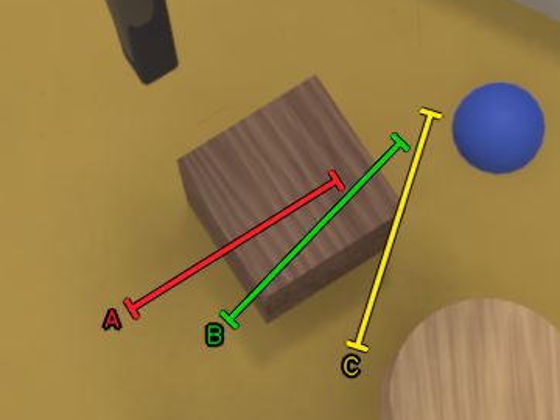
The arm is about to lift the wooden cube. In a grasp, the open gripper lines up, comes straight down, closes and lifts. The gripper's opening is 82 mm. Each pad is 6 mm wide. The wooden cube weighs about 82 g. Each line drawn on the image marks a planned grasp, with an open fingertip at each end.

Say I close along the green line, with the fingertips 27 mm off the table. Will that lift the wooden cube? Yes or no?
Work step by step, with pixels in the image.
Open fingertips: [229, 319] and [400, 142]
Way in: clear.
The fingers overlap it by 24 mm from their tips.
Width at the pads: 53 mm
Once gripped, the pads press on it about 10° from head-on.
Weight: about 82 g
Center of mass: [289, 205], 12 mm horizontally from the middle of where it's gripped
The pads can hold that.
Answer: Yes
